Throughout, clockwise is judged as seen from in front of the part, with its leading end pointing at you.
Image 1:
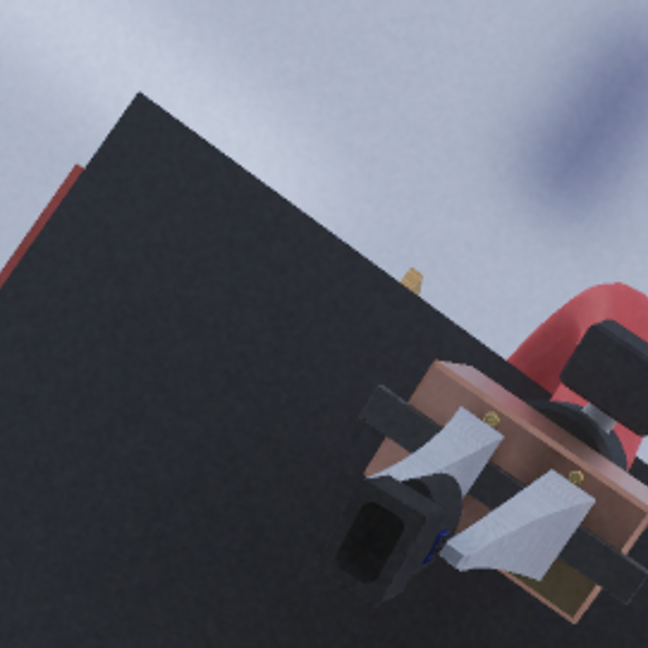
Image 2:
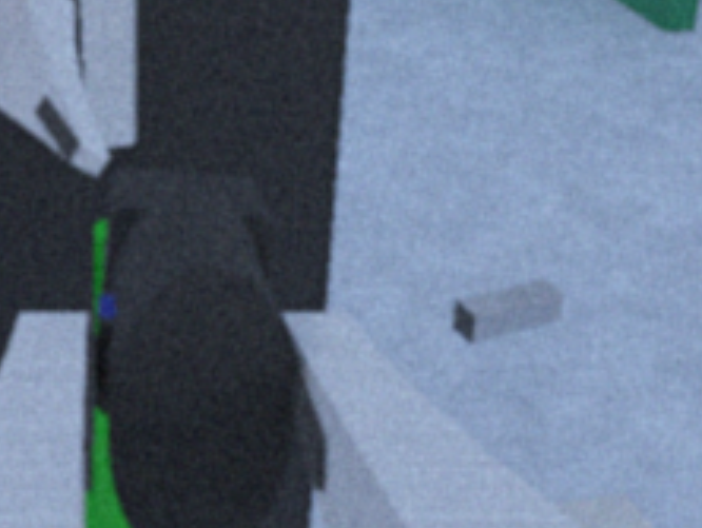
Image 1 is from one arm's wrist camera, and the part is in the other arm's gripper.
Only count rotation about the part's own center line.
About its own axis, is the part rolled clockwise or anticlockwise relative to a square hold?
Anticlockwise

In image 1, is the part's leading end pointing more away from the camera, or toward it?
Toward

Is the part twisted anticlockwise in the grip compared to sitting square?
Yes

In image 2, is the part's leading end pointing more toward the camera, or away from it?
Away
